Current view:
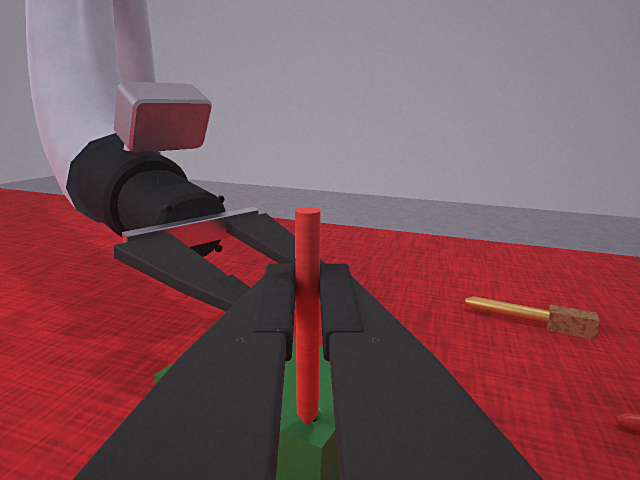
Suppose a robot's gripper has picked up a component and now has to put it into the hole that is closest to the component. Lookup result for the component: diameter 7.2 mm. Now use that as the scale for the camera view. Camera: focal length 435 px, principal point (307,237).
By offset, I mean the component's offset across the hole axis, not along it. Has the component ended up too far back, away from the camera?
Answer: No

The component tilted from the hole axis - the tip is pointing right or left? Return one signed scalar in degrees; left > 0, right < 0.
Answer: -2

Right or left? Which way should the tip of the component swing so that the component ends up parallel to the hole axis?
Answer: left

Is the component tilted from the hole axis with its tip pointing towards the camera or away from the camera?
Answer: away

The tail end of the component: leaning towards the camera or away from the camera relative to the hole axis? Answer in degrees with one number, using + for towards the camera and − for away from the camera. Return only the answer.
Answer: +2

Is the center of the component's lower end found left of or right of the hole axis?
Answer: left

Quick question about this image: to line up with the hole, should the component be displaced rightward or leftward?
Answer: It should be displaced rightward.

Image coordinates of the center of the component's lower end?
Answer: (307,422)

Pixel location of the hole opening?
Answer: (310,413)

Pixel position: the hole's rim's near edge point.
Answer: (310,420)

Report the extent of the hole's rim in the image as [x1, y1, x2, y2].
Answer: [299, 406, 321, 420]

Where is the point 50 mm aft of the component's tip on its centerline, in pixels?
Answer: (307,284)

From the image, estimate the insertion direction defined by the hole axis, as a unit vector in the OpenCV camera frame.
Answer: [-0.03, 0.96, 0.28]

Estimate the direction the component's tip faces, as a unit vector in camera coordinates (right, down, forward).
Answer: [0.00, 0.95, 0.32]

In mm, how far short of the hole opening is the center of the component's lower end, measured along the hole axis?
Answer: 1.2 mm

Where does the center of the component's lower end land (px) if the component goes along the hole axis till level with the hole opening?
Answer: (307,424)
